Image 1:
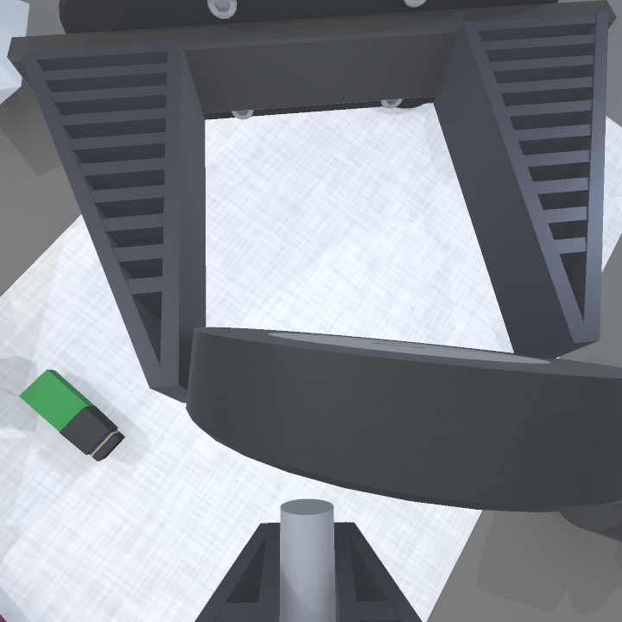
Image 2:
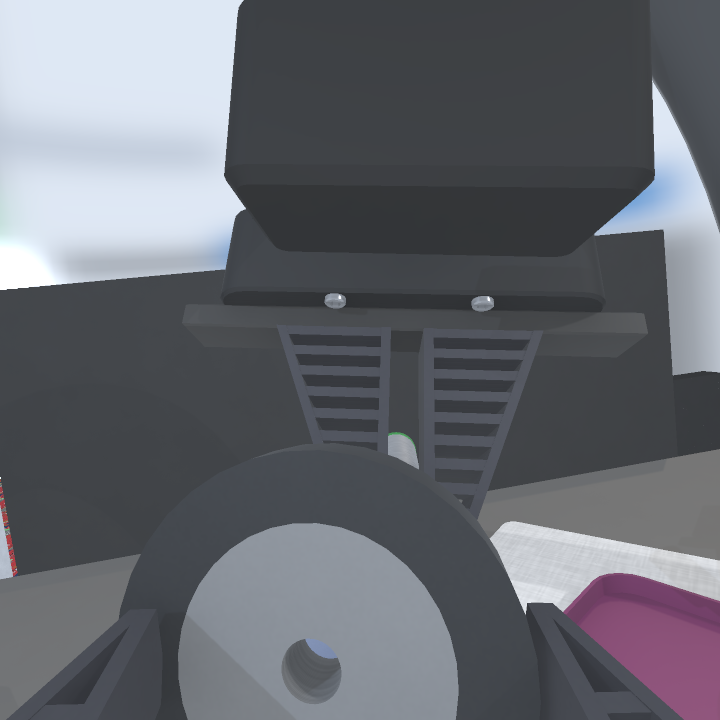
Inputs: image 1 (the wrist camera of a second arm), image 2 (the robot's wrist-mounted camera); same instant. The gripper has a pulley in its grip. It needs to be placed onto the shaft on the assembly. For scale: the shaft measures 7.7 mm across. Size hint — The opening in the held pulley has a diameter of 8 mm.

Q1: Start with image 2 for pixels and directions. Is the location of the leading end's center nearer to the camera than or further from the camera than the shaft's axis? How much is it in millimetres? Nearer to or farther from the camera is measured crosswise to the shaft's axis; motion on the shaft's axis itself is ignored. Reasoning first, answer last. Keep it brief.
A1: Image 2: leading end at (328, 630), shaft at (405, 602)
Image 1: leading end at (391, 415), shaft at (306, 506)
Let g be the gap along the axis, d the offset away from image 2's camera, and s the offset to the right in image 2
s ≈ -12.3 mm
In image 2 it looks 3.5 mm out along the axis: 0.56 g + 0.83 d + 0.1 s = 3.5
In image 1 it looks 11.3 mm out along the axis: 0.96 g + 0.27 d + 0.01 s = 11.3
Solving: g = 12.7 mm, d = -2.9 mm
Answer: 2.9 mm nearer

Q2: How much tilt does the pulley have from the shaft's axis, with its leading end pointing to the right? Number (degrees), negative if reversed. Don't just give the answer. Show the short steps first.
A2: Leading end at (328, 630)
10 mm back along its center line: (311, 670)
If it were straight, that would be at (318, 684)
The difference has a component of 8.1 px to the left
At about 7.74 px/mm, that's 8.1 / 7.74 = 1.0 mm
Its back end leans asin(1.0 / 10) = 6° that way, so its leading end points to the right
Answer: 6

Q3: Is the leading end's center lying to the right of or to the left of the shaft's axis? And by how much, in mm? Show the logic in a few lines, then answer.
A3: Leading end at (328, 630), shaft at (405, 602)
Gap along the axis ≈ 12.6 mm
Pushed straight on, it lands at (338, 581)
Its miss has a component of 68.7 px to the left
Scale that way ≈ 5.6 px/mm
Offset = 68.7 / 5.6 = 12.3 mm
Answer: 12.3 mm left

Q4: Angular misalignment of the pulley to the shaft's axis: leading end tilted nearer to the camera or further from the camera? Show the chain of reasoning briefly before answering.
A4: Leading end at (328, 630)
10 mm back along its center line: (311, 670)
If it were straight, that would be at (318, 684)
The difference has a component of 11.9 px nearer to the camera
At about 7.22 px/mm, that's 11.9 / 7.22 = 1.6 mm
Its back end leans asin(1.6 / 10) = 9° that way, so its leading end points further from the camera
Answer: Further
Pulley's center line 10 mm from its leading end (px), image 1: (397, 345)
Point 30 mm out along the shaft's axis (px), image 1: (305, 302)
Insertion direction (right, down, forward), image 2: [0.06, -0.09, 0.99]
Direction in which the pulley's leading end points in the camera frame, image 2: [0.16, 0.08, 0.98]
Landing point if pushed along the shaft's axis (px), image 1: (396, 512)

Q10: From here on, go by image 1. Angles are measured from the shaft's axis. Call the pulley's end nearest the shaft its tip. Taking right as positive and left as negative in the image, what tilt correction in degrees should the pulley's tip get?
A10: 7°

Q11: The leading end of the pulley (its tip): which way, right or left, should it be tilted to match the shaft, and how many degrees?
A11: Right, 7°
